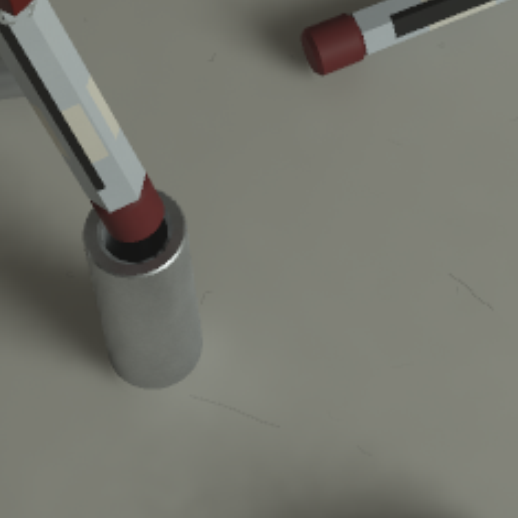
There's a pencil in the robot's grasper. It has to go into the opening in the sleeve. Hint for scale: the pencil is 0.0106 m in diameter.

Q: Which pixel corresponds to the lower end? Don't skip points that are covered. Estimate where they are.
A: (136, 218)

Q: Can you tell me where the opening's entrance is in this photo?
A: (134, 230)

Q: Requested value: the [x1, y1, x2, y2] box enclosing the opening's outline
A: [102, 201, 167, 259]

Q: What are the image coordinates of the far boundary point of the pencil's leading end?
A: (133, 198)

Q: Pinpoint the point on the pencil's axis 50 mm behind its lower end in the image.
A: (39, 54)

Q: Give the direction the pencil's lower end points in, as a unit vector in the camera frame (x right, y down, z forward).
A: [0.20, 0.63, 0.75]

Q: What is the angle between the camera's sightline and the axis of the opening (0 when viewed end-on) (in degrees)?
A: 28°

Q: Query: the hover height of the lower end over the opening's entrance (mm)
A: 2.6 mm

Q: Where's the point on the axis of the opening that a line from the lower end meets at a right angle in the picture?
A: (133, 223)

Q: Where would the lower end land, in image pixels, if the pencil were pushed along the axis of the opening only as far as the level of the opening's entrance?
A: (137, 225)

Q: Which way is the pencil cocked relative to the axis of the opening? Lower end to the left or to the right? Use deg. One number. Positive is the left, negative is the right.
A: -12

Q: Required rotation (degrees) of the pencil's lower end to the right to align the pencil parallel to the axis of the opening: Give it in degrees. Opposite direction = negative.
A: -12

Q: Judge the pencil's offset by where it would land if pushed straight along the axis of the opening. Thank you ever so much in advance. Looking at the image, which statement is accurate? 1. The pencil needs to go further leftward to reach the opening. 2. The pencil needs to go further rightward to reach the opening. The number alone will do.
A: 1

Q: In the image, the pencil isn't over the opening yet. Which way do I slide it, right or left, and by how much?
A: Left, 0.7 mm

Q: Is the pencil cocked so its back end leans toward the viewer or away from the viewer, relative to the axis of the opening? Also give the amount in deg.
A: Away, 7°

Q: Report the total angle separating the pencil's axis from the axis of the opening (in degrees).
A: 14°
